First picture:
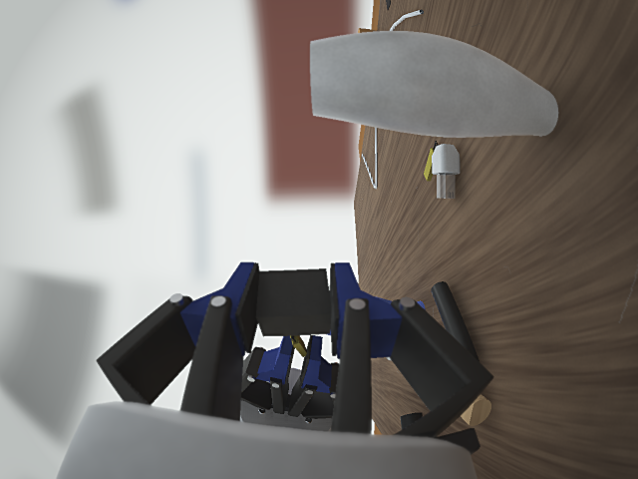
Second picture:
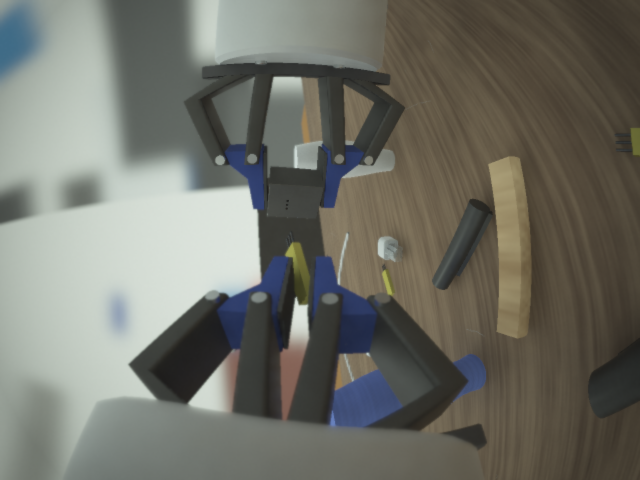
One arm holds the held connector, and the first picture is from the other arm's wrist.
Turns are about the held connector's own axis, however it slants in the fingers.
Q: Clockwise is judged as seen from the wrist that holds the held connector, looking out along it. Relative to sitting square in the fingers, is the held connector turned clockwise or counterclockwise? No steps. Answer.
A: Clockwise

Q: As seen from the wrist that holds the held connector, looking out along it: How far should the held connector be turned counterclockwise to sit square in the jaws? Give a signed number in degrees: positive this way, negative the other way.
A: 28

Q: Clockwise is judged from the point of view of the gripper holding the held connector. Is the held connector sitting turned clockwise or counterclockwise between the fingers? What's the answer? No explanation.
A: Clockwise

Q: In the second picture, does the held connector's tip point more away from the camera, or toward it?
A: Away
